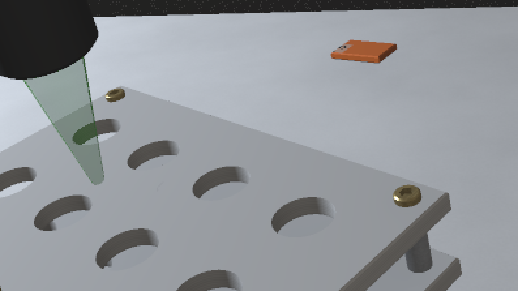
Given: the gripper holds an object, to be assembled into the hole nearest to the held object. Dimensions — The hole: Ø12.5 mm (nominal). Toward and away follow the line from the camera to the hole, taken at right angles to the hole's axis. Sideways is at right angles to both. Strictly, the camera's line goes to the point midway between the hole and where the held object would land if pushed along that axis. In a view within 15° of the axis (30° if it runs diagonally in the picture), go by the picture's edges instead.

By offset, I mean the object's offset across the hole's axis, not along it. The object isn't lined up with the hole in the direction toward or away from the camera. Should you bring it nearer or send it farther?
Nearer
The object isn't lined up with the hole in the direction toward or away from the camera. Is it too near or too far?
Too far
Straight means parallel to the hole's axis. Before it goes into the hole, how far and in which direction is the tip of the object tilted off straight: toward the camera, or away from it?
5° away from the camera
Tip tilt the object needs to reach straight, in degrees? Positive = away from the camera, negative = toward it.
-5°
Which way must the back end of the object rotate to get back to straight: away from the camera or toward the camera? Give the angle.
Away from the camera, 5°
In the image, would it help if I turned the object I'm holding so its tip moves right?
No
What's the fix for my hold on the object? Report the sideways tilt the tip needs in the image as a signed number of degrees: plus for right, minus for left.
-2°
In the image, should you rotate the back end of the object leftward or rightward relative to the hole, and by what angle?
Rightward, 2°
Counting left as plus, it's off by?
1 mm
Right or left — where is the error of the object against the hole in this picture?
Left
